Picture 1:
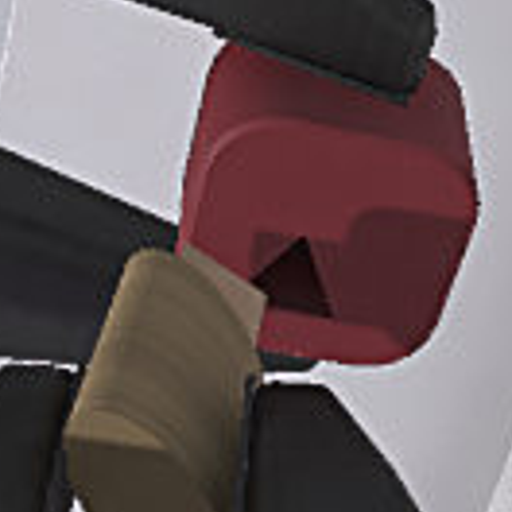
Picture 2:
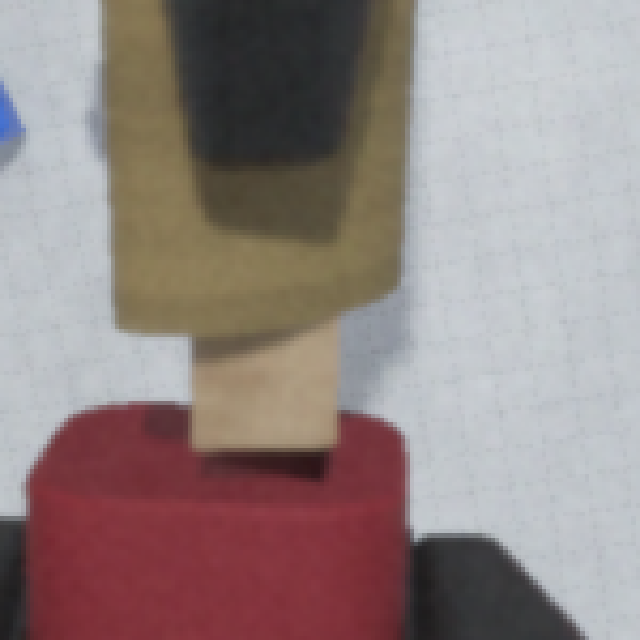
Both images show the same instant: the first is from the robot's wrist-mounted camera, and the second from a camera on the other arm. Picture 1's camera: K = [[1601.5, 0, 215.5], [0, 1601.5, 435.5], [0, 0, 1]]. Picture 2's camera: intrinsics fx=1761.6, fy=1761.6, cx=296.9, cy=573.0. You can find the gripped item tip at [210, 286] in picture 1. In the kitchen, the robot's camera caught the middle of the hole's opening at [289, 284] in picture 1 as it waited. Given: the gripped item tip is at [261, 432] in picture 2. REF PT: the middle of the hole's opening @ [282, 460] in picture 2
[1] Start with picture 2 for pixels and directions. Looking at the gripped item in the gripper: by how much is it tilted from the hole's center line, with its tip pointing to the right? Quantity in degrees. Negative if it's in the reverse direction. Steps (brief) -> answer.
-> Tip at [261, 432]
10 mm back along its center line: [262, 293]
If it were straight, that would be at [263, 288]
The difference has a component of 1.4 px to the left
At about 14.98 px/mm, that's 1.4 / 14.98 = 0.1 mm
Its tail end leans asin(0.1 / 10) = 1° that way, so its tip points to the right
Answer: +1
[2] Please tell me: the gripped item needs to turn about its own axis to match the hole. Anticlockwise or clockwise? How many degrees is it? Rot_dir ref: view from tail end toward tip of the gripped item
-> Clockwise, 38°
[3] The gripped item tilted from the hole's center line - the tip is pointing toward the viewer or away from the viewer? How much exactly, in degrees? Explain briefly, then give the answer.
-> If it were straight, the gripped item would be seen about 74° from end-on
It's seen about 67° from end-on
Its tail end leans 74 - 67 = 7° toward the viewer, so its tip points away from the viewer
Answer: Away, 7°
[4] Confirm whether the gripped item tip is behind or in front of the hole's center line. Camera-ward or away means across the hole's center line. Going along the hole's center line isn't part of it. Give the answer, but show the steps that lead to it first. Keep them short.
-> Picture 2: tip at [261, 432], hole at [282, 460]
Picture 1: tip at [210, 286], hole at [289, 284]
Let g be the gap along the axis, d the offset away from picture 2's camera, and s the offset to the right in picture 2
s ≈ -1.6 mm
In picture 2 it looks 1.9 mm out along the axis: 0.96 g + 0.28 d = 1.9
In picture 1 it looks -7.8 mm across the axis (right is positive): 0.98 d - 0.19 s = -7.8
Solving: g = 4.4 mm, d = -8.3 mm
Answer: In front
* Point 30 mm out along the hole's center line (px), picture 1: [289, 485]
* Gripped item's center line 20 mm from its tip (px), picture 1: [176, 411]
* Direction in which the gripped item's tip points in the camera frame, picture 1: [0.15, -0.63, 0.76]
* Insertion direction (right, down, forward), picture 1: [0.03, -0.66, 0.75]
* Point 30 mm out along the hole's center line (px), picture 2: [293, 39]
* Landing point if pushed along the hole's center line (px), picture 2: [259, 493]
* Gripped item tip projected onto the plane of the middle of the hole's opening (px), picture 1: [212, 260]
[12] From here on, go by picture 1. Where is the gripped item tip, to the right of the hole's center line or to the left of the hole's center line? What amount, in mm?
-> Left, 7.9 mm
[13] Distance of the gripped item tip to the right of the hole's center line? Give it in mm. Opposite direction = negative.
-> -7.9
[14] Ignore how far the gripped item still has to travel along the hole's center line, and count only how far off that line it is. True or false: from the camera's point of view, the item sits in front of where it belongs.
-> True
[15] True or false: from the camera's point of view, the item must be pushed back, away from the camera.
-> True
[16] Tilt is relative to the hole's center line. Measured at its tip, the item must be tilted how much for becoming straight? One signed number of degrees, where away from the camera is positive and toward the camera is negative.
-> -2°
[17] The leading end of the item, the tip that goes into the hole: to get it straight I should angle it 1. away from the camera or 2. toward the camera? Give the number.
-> 2
